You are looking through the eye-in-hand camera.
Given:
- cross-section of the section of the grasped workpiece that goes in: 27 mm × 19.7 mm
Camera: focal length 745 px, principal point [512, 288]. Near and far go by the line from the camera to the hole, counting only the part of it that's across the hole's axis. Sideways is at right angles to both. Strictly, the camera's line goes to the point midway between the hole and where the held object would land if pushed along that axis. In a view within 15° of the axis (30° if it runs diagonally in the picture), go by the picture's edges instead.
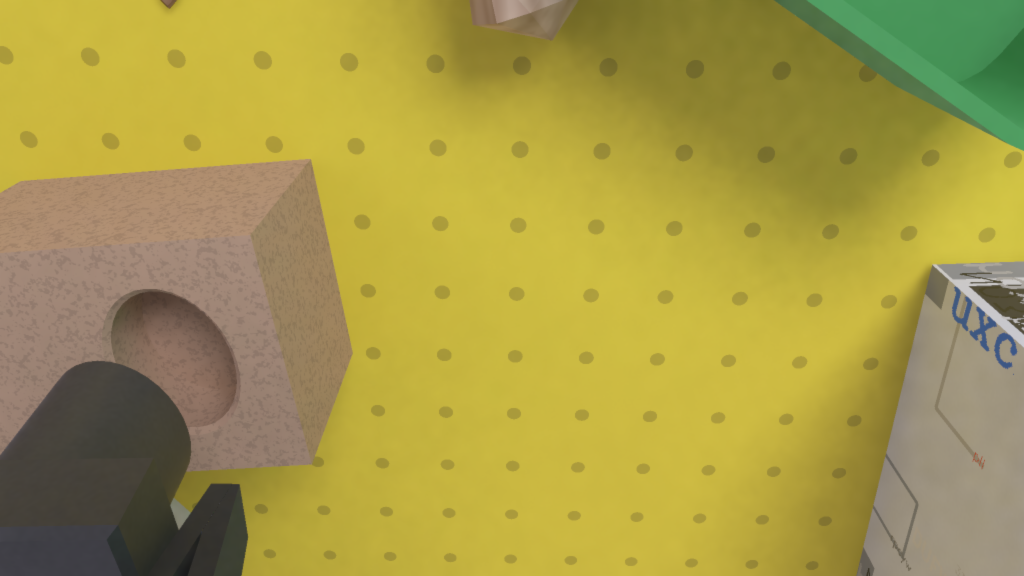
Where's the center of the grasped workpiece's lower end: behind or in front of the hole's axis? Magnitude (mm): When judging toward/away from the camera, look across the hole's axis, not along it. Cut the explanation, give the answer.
Behind, 2 mm
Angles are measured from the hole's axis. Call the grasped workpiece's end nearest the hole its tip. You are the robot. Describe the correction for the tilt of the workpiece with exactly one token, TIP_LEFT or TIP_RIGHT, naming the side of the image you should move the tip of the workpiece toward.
TIP_RIGHT
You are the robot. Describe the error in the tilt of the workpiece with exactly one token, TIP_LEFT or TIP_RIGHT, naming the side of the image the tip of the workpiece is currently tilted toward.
TIP_LEFT
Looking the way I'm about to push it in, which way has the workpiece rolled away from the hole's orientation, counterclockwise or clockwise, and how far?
Clockwise, 5°.
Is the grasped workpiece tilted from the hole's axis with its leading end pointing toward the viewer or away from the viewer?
Toward
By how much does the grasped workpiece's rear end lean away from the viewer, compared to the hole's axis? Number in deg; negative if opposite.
2
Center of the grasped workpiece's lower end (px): [123, 431]
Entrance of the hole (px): [172, 365]
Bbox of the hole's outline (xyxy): [108, 294, 234, 430]
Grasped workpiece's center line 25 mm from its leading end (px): [38, 570]
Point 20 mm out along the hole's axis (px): [115, 442]
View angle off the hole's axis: 41°
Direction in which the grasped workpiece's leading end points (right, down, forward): [-0.02, -0.53, 0.85]
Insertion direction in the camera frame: [0.01, -0.47, 0.88]
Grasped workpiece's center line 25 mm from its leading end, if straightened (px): [26, 561]
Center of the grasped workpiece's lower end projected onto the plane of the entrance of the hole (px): [166, 373]
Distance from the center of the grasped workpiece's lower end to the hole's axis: 2 mm
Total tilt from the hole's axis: 4°
